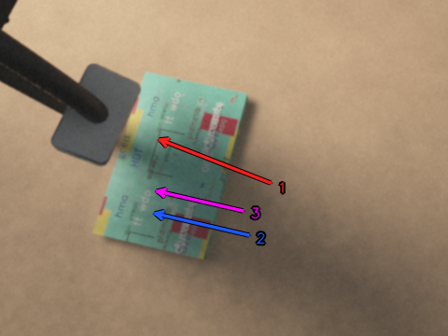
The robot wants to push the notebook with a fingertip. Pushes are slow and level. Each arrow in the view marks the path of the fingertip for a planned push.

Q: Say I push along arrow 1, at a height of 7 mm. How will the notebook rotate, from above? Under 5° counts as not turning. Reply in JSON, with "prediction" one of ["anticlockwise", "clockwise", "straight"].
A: {"prediction": "anticlockwise"}

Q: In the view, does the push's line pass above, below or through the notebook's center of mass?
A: Above it

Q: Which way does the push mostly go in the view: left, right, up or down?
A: left

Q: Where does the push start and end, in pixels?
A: From (270, 182) to (160, 139)
